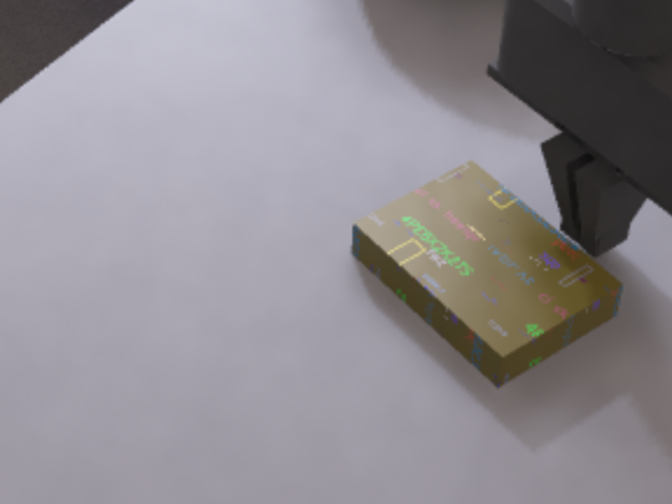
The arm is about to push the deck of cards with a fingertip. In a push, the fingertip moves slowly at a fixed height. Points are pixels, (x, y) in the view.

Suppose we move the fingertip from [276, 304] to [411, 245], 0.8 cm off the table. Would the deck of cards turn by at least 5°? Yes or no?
Yes
